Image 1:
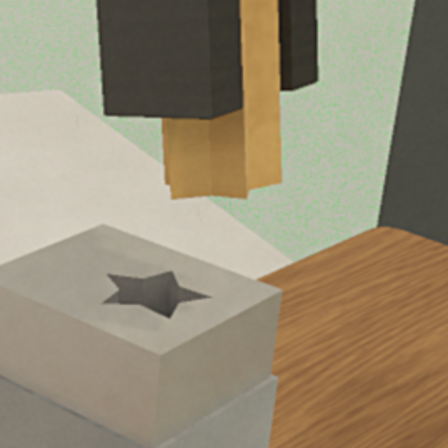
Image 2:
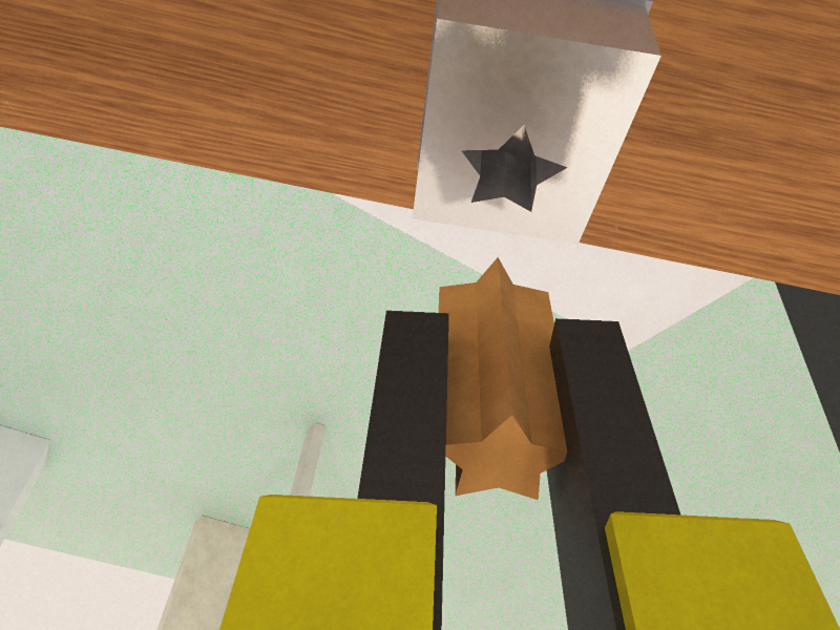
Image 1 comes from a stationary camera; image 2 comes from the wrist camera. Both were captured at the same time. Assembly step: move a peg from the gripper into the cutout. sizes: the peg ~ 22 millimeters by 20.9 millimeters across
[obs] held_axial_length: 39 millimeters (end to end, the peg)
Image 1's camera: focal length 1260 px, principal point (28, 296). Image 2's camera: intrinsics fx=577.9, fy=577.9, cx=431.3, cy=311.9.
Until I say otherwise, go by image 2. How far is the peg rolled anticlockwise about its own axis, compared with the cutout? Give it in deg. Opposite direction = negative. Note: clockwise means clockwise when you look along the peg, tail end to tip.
+6
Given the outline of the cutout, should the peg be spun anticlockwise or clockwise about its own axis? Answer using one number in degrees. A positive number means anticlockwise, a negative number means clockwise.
-6
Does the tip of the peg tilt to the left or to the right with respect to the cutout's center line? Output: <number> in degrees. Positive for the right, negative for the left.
-4
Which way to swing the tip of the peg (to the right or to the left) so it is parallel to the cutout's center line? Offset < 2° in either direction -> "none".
right
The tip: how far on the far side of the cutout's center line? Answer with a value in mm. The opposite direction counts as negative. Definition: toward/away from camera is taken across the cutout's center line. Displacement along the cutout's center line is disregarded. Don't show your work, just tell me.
+12.9
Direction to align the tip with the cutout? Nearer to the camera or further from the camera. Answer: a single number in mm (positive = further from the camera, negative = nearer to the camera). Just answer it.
-12.9
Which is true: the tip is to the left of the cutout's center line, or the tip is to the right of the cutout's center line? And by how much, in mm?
3.2 mm left
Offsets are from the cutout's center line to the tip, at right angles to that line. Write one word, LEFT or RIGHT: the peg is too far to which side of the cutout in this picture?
LEFT
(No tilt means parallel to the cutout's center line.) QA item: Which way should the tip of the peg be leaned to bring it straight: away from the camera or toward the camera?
The tip should be leaned 11° toward the camera.
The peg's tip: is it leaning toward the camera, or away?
away
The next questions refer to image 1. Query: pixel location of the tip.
(218, 188)
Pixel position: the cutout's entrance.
(152, 292)
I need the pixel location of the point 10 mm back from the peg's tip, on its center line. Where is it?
(216, 133)
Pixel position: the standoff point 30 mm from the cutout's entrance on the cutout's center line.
(164, 148)
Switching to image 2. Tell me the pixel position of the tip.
(492, 303)
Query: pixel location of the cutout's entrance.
(510, 173)
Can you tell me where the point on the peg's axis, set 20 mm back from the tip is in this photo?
(496, 373)
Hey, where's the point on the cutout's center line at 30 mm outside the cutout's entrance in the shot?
(509, 274)
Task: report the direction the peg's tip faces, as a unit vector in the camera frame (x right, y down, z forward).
[0.04, -0.64, 0.77]
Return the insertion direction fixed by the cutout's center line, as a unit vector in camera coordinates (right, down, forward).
[0.09, -0.77, 0.63]
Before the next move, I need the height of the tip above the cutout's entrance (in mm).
26.0
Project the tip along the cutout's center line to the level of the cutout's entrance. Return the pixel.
(495, 218)
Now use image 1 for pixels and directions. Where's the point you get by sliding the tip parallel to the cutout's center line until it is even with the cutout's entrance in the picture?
(205, 315)
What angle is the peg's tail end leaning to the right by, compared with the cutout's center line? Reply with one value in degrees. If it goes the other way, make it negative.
-8
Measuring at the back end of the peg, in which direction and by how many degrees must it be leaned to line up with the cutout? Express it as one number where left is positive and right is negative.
-8°
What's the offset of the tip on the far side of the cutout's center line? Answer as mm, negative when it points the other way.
-8.0
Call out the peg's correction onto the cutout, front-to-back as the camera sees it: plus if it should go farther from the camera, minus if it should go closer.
+8.0 mm
